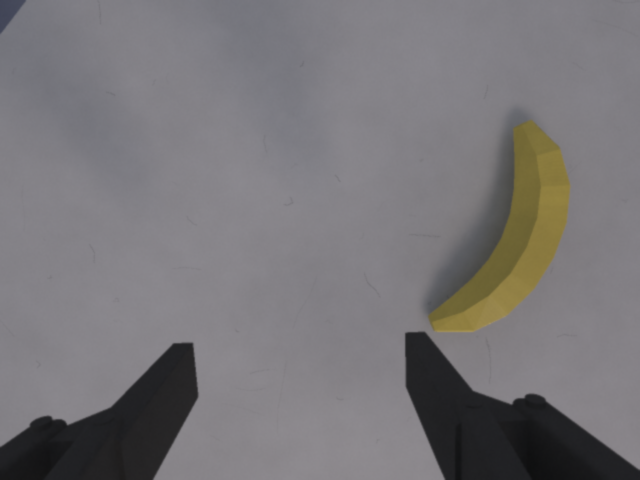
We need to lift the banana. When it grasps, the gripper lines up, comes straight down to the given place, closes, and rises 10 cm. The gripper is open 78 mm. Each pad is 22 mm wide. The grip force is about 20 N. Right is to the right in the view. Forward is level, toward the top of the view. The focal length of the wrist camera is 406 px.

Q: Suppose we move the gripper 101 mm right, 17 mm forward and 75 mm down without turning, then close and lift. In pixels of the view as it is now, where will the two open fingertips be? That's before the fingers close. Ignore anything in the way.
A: [418, 277] and [561, 270]

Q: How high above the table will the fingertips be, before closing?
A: 5 mm

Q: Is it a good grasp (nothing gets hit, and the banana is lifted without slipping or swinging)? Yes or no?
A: Yes

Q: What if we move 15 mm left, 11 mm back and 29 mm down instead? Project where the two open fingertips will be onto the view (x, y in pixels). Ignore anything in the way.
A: [181, 363] and [356, 355]

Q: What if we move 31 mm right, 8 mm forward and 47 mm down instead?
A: [289, 308] and [450, 301]

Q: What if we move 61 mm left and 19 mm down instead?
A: [63, 348] and [249, 340]
